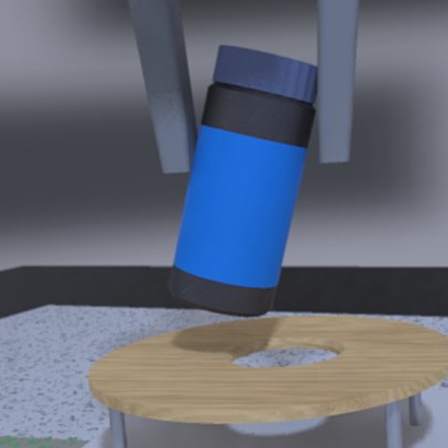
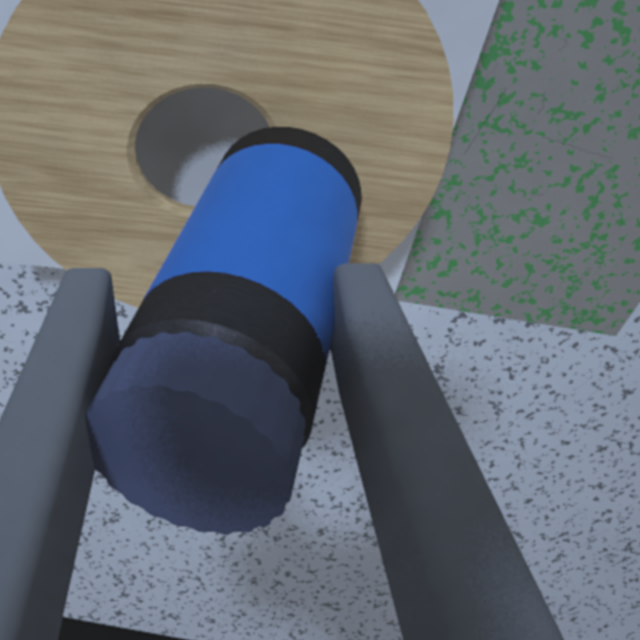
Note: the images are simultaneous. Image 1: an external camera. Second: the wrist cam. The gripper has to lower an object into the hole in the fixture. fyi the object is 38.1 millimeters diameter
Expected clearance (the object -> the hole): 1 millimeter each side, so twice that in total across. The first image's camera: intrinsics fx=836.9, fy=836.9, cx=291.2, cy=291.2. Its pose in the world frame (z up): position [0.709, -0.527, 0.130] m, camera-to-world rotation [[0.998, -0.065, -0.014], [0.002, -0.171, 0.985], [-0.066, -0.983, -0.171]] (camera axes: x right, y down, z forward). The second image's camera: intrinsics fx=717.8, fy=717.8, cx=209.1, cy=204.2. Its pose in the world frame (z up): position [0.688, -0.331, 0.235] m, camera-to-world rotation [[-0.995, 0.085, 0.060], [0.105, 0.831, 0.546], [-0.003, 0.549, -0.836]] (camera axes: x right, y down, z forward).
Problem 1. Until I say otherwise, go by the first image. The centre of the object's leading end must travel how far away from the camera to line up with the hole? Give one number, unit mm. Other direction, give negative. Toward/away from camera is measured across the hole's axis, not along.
-2.8

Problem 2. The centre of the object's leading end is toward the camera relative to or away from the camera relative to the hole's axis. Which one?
away

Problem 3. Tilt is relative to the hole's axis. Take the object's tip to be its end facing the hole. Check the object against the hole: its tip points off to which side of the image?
Left

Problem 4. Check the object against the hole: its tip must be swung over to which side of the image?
Right

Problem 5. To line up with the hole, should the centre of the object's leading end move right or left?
right

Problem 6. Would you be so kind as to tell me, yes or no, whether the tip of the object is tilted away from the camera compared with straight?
Yes

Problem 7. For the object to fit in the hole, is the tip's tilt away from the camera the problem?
Yes
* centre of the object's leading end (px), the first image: (219, 302)
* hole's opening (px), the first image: (284, 351)
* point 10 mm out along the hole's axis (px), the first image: (282, 324)
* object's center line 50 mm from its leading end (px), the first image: (248, 166)
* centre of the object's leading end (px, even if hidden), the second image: (288, 188)
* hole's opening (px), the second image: (204, 155)
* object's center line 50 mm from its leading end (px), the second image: (241, 313)
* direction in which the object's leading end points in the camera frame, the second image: [0.29, -0.53, 0.80]
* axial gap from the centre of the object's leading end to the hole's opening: 19.1 mm
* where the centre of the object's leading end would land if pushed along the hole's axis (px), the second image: (282, 152)
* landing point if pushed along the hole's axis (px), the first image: (223, 354)

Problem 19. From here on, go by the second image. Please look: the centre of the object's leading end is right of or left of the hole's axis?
right
